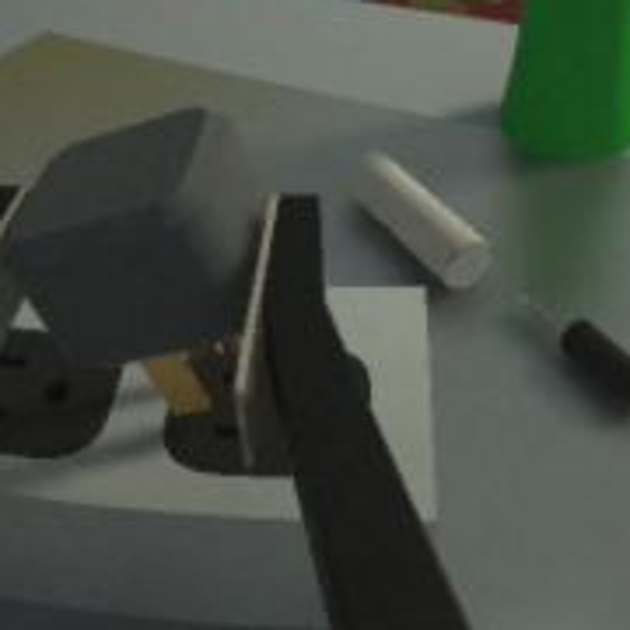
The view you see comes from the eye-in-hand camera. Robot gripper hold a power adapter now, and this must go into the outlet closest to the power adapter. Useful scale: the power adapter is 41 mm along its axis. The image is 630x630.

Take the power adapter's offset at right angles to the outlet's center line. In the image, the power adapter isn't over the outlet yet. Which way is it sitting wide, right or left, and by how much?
Left, 5.8 mm
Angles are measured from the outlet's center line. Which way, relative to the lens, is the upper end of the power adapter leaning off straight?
Away from the lens
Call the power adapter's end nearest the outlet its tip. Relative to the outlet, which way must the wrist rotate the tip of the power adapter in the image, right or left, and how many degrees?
Left, 18.5 degrees
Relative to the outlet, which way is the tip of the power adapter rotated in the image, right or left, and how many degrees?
Right, 18.5 degrees
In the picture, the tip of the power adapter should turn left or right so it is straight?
left
